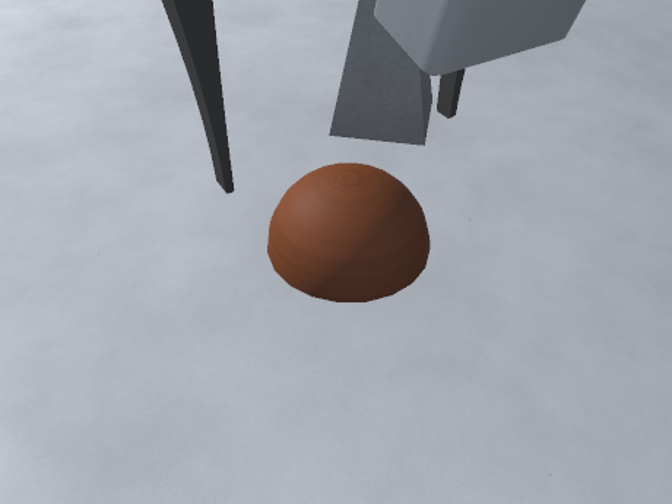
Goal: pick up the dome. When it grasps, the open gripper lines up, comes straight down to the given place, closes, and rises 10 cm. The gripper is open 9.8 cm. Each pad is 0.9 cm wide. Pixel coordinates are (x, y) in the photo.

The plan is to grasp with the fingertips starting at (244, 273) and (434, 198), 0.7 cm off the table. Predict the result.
It's held firmly, and lifts cleanly.
